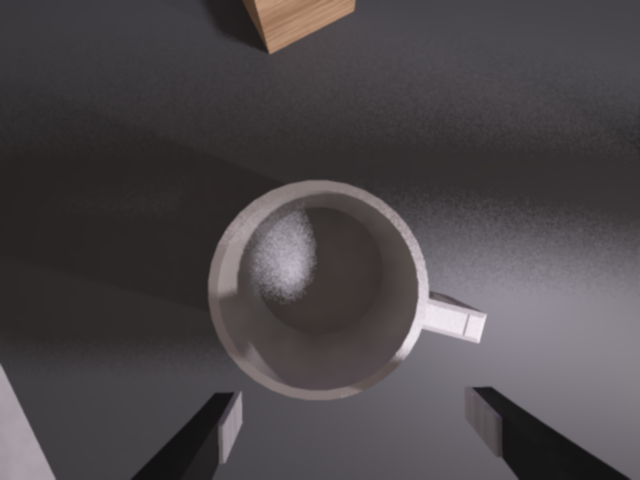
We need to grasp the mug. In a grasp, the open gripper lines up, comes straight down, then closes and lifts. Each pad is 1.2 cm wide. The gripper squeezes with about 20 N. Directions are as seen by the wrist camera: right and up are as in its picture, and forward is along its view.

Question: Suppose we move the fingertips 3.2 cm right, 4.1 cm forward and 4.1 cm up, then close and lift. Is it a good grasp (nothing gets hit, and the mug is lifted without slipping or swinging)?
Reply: Yes

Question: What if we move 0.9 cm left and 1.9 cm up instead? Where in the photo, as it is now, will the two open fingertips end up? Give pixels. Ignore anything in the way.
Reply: [216, 352] and [438, 347]

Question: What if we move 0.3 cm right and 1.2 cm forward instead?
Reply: [254, 393] and [459, 388]
